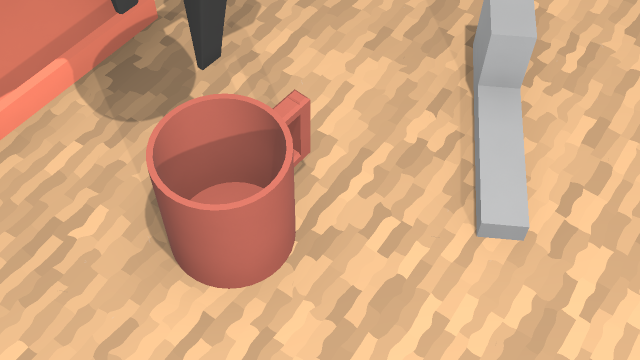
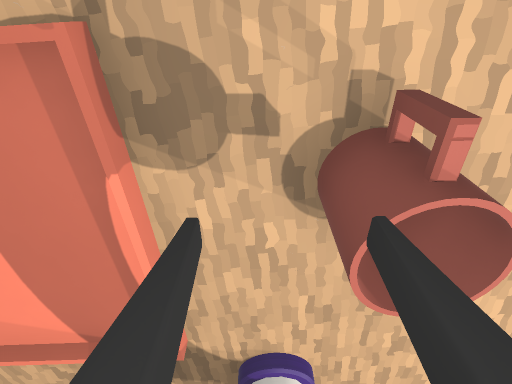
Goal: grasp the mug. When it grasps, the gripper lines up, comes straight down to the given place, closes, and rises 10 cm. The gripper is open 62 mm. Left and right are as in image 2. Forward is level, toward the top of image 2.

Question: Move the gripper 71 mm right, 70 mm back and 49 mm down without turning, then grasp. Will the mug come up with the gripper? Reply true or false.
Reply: false

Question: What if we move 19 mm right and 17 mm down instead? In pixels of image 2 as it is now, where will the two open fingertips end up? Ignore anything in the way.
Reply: (252, 204) and (400, 203)

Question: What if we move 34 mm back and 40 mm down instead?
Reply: (219, 232) and (331, 231)
